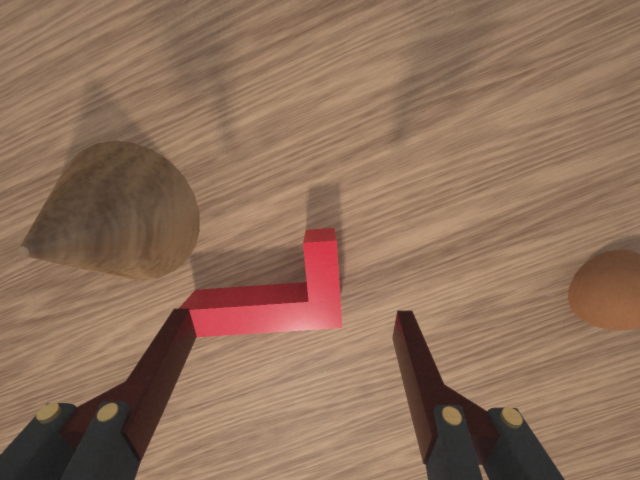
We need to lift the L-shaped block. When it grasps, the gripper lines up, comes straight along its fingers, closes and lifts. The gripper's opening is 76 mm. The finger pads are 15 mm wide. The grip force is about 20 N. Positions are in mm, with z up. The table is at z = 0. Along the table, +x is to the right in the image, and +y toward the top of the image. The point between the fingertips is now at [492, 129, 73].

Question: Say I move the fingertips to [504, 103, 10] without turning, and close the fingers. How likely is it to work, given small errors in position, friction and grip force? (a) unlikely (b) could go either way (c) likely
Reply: a
